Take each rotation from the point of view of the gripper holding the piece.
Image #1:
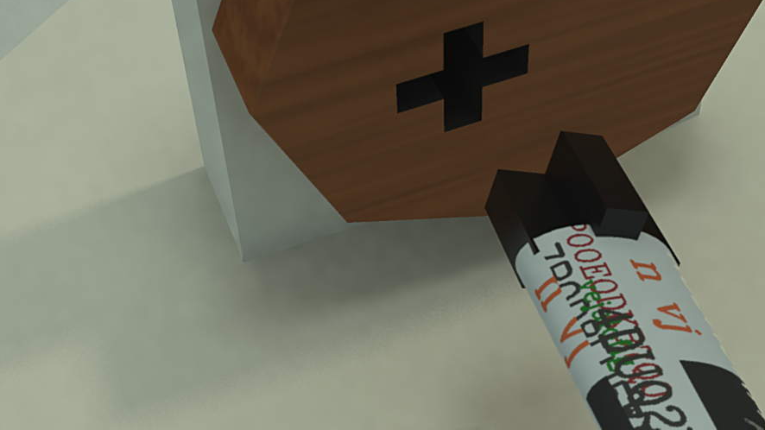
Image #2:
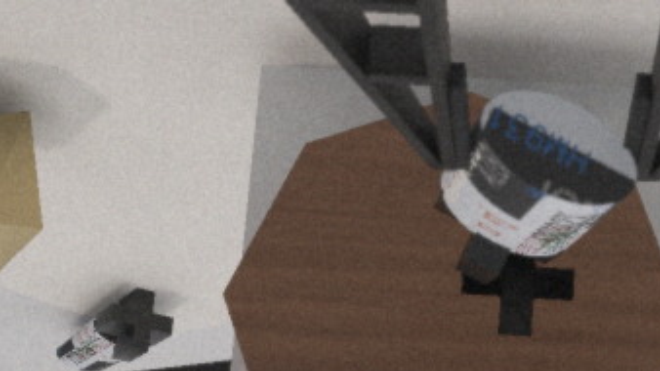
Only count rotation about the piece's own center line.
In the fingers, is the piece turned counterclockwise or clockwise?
clockwise
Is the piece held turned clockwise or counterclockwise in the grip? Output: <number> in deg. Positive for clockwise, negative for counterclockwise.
22.3
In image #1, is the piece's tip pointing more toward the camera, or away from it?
away
